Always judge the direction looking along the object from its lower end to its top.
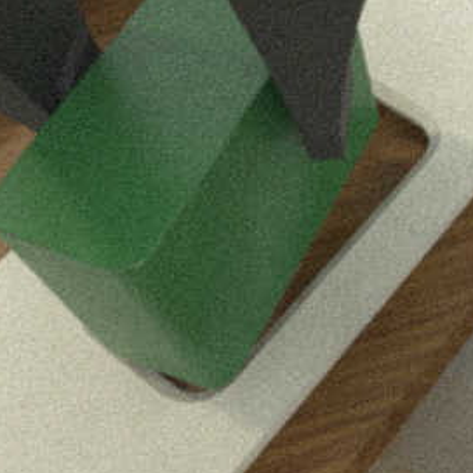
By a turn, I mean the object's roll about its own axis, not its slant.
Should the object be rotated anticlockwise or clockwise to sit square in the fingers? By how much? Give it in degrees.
19.6° clockwise
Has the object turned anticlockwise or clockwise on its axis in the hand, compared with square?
anticlockwise
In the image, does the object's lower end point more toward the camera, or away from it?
away
